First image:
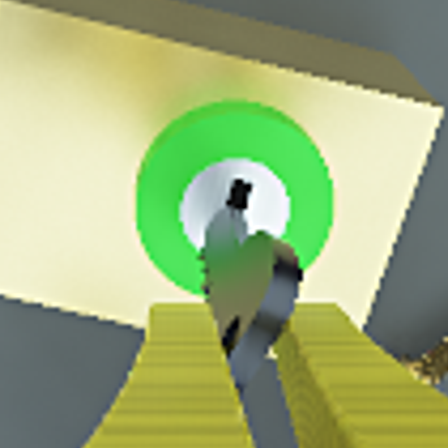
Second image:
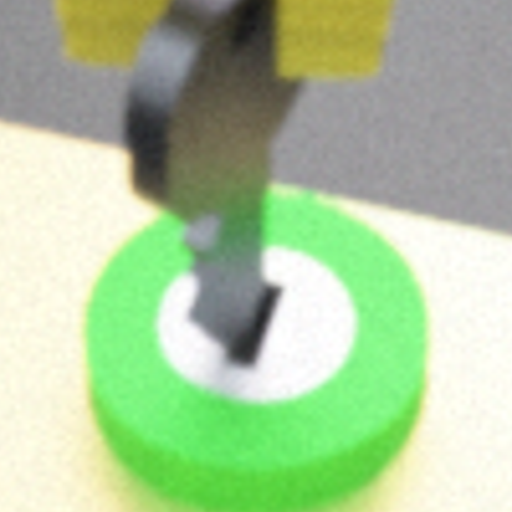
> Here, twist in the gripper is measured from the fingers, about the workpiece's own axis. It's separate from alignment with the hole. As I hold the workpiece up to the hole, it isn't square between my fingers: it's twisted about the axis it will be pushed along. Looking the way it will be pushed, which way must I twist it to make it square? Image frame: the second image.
Counterclockwise

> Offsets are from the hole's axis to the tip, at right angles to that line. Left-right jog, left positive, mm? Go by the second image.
-2.7 mm

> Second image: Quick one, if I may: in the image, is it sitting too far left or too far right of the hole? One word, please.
left

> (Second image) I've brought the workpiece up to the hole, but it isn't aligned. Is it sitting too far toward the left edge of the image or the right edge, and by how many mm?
The left edge, 2.7 mm

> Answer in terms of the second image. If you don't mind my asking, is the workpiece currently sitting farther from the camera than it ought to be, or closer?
closer

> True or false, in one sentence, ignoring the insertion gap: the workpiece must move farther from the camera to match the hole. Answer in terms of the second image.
True, it must move farther from the camera.

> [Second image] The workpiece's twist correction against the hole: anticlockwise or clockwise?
The twist correction is anticlockwise.

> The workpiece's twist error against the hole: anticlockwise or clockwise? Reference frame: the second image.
The twist error is clockwise.
